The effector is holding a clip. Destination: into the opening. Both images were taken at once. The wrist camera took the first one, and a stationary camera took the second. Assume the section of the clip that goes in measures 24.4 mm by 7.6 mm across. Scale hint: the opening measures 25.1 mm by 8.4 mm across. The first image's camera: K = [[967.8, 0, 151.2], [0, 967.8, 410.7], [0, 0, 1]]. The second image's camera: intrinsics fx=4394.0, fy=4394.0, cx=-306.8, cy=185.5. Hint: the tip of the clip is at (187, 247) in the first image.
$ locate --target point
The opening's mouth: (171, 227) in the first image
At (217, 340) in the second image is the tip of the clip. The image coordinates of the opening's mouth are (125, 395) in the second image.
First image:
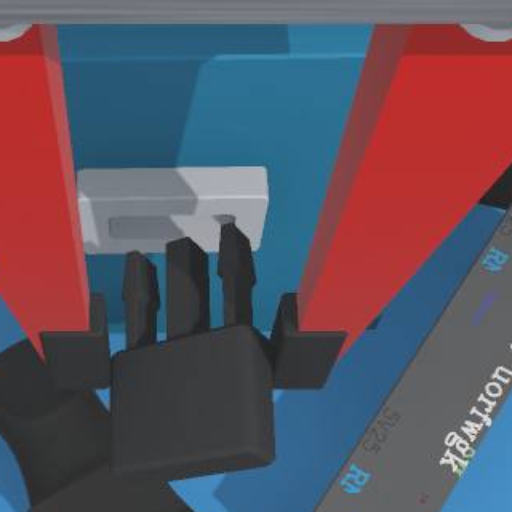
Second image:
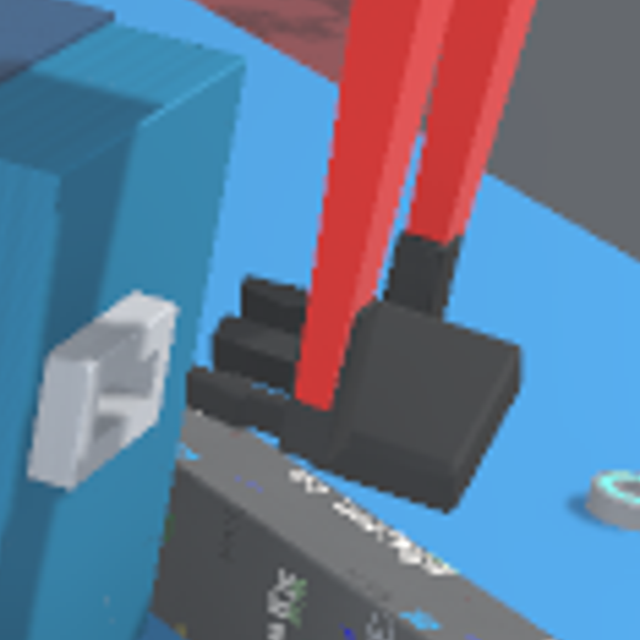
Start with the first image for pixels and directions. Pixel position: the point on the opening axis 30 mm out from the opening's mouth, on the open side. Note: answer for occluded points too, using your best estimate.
(176, 364)
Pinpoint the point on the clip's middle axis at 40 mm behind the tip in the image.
(190, 455)
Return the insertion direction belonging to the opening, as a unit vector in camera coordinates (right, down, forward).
[-0.02, -0.93, 0.37]
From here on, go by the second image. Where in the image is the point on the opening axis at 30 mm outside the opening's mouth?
(314, 450)
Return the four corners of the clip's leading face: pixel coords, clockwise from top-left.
(247, 273), (247, 307), (186, 408), (186, 374)
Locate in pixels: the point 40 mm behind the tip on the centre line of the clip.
(471, 425)
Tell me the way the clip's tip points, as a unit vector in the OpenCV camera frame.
[-0.87, -0.29, 0.39]
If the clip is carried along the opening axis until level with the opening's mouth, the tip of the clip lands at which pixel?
(143, 319)
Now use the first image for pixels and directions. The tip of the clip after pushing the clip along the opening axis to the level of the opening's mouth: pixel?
(185, 193)
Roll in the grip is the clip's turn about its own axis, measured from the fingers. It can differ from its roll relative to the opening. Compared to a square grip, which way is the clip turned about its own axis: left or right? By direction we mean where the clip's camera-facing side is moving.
Left
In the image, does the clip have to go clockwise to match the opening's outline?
Yes.
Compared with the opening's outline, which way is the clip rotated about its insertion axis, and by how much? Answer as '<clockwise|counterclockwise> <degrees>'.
counterclockwise 30
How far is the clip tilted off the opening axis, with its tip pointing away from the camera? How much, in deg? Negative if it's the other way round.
-2
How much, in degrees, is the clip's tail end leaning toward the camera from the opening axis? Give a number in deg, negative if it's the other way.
-2
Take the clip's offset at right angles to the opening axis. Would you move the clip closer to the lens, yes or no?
No
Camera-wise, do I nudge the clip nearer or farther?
farther
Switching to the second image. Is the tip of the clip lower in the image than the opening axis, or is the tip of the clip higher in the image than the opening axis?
Higher
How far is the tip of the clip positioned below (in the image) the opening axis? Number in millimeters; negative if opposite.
-11.6
